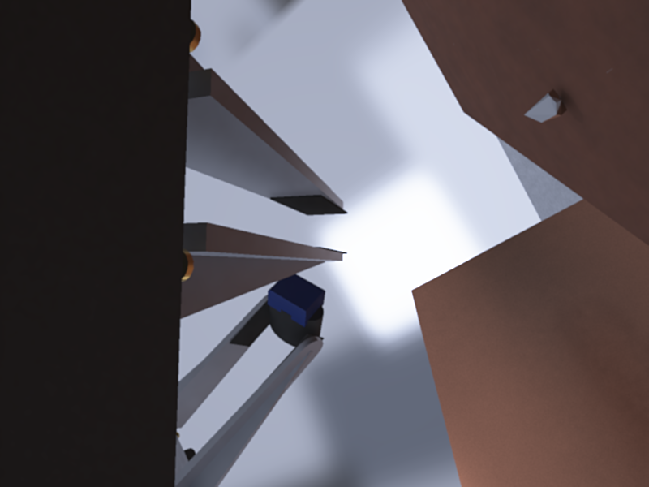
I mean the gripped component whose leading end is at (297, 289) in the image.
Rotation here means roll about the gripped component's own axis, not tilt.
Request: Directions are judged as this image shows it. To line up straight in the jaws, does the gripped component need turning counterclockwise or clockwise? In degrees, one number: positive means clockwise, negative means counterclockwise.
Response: +20
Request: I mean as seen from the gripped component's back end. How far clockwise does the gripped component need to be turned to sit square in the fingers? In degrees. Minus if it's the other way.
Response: -20
